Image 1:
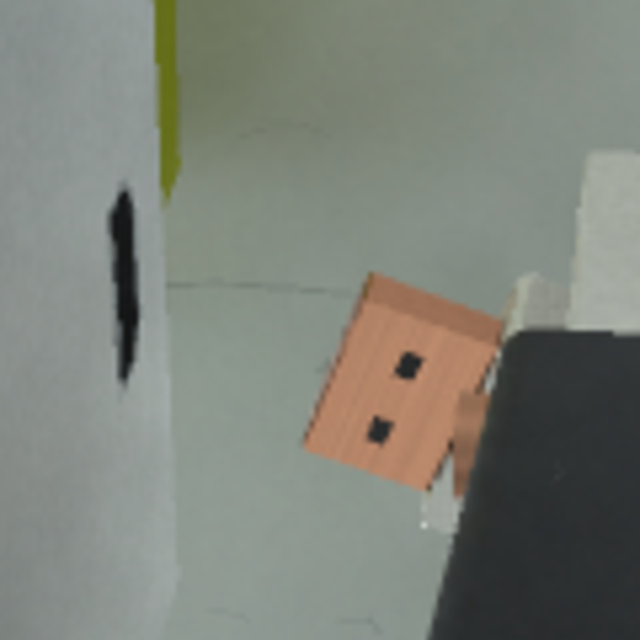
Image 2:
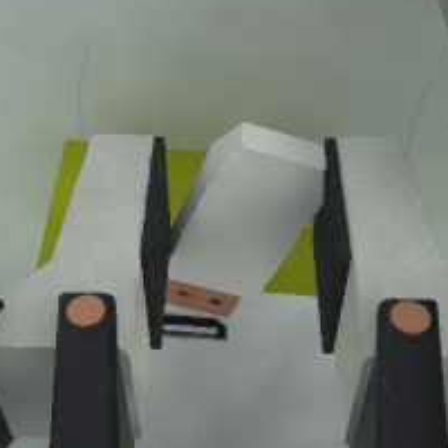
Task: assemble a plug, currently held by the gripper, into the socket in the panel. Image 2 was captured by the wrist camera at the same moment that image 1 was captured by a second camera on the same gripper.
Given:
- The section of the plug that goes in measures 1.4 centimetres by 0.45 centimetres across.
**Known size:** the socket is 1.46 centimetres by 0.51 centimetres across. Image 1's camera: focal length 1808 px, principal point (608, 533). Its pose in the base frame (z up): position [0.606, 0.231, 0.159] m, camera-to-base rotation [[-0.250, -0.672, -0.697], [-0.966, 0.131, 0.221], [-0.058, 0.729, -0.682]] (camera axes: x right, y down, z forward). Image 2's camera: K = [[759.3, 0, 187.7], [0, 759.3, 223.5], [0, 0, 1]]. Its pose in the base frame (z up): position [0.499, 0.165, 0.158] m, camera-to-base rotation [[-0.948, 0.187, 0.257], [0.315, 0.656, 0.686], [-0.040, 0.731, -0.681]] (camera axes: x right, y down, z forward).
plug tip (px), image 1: (336, 353)
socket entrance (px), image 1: (125, 284)
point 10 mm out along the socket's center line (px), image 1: (278, 307)
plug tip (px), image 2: (192, 300)
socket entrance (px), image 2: (190, 326)
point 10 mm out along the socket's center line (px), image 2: (194, 297)
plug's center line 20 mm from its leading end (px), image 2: (231, 235)
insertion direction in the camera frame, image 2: [-0.08, 0.68, 0.73]
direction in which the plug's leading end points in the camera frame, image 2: [-0.32, 0.62, 0.72]
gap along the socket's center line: 14.5 mm
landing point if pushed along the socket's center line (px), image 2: (186, 344)
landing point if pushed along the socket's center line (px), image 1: (108, 319)
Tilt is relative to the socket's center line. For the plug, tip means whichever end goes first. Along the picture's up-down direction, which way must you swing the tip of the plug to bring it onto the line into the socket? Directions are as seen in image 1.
Downward
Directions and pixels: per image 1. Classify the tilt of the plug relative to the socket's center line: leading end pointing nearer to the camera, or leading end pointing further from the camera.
nearer
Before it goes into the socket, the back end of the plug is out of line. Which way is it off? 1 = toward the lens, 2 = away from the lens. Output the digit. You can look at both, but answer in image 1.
2
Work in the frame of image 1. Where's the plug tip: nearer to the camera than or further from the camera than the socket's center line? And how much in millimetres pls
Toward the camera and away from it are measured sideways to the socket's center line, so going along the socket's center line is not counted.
3.6 mm nearer
